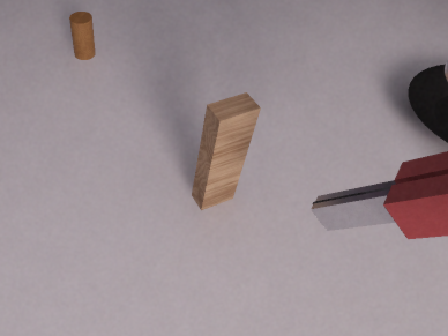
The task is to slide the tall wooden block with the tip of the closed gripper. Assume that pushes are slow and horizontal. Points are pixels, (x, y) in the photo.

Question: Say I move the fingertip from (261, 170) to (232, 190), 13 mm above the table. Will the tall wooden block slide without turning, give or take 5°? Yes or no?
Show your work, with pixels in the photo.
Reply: In the photo, it goes mostly left.
The center of mass is at (221, 157). Projected to the push's height, it's at (214, 188).
The push's line passes below the center of mass.
Pushing left, below the center of mass, turns it clockwise.
Answer: No
